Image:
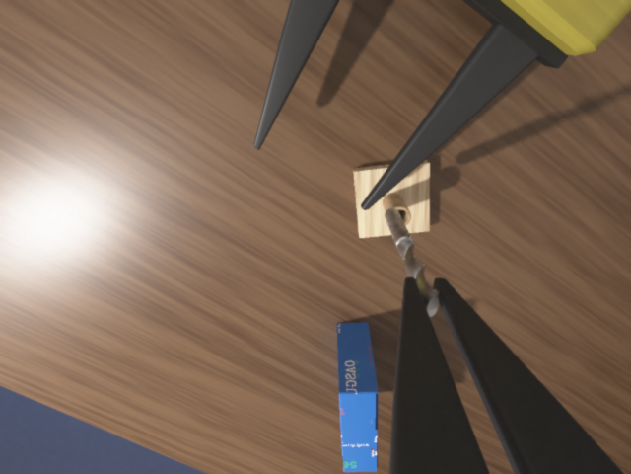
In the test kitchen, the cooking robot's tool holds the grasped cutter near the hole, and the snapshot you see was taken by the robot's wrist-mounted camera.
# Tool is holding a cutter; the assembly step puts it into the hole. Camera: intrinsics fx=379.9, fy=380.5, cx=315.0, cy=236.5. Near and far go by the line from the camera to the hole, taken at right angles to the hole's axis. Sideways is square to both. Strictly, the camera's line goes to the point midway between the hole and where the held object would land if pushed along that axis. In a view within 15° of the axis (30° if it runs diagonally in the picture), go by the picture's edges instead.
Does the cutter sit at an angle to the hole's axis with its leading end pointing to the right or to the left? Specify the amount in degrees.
1° left
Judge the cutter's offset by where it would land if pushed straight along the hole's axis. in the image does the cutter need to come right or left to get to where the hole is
right
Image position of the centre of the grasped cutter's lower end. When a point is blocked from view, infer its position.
(391, 214)
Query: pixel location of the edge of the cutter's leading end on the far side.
(393, 219)
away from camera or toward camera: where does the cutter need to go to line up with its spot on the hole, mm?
away from camera, 7.8 mm
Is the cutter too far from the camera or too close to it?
Too close to the camera, by 7.8 mm.
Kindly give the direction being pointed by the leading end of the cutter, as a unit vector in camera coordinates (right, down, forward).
[0.03, -0.40, 0.92]
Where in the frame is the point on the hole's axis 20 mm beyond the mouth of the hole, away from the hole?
(406, 233)
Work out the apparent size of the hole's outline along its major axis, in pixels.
18
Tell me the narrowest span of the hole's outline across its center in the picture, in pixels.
16
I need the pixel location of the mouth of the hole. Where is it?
(399, 217)
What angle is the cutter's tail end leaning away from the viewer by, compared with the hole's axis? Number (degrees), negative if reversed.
-2
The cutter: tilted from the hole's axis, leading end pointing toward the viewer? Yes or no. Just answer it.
No
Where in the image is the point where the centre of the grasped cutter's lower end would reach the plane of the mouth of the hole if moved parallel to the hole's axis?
(389, 208)
